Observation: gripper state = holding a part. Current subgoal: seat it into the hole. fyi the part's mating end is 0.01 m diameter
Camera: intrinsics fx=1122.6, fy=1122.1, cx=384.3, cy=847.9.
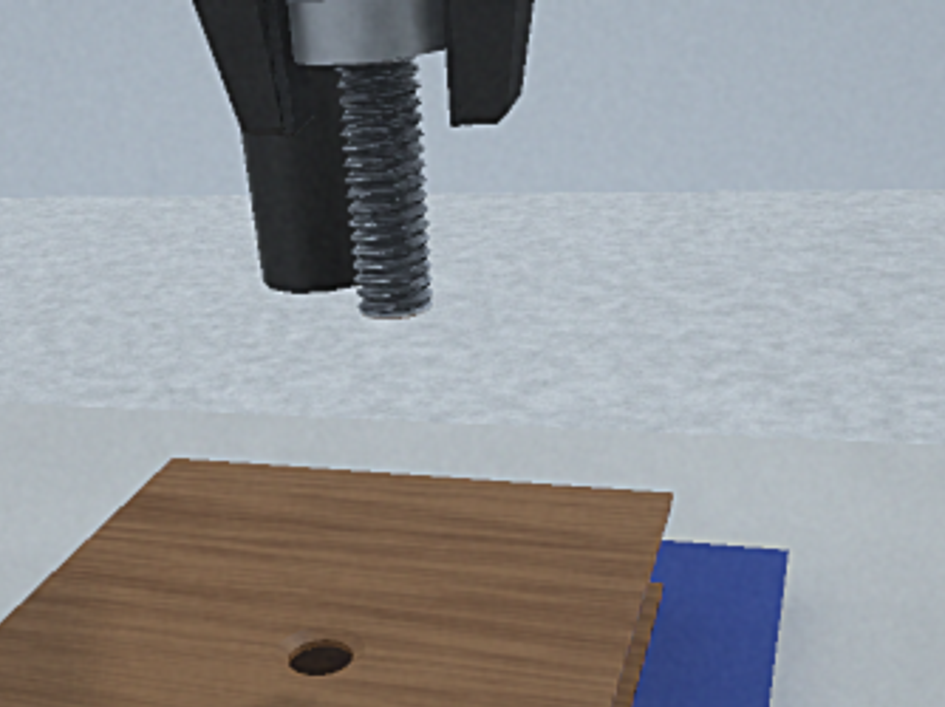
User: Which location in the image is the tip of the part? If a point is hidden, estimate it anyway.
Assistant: (396, 309)

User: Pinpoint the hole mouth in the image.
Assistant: (319, 650)

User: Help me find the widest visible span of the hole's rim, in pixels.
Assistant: 66

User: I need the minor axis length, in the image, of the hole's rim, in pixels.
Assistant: 35

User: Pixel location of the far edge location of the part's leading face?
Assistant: (393, 299)

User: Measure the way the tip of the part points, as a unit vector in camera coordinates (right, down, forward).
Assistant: [0.09, 0.76, 0.64]

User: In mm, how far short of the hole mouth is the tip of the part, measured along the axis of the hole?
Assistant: 50.1 mm

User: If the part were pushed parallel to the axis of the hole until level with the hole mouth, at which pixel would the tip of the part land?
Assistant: (416, 640)

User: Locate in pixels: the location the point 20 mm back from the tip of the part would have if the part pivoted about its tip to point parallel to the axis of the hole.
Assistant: (385, 130)

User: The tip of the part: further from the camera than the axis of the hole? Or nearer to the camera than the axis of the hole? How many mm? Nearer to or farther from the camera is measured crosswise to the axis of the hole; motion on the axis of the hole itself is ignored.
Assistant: 0.4 mm further

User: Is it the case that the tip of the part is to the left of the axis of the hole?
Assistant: No

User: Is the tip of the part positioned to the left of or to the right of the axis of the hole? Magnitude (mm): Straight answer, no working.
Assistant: 15.5 mm right
